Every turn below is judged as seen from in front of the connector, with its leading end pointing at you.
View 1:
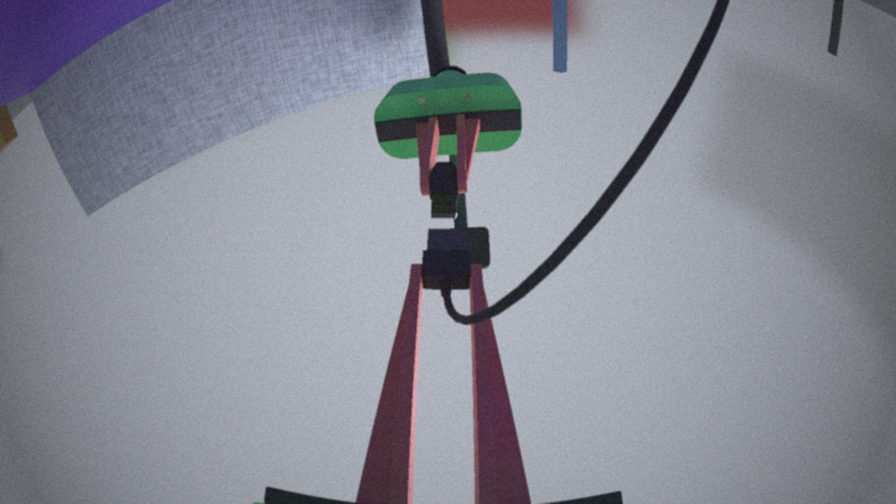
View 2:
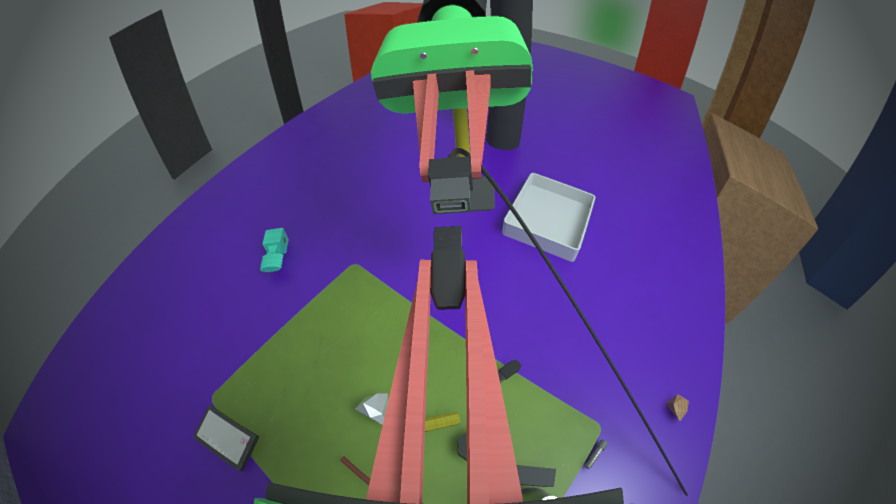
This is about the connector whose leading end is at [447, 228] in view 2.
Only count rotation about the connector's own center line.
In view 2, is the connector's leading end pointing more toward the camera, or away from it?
Away
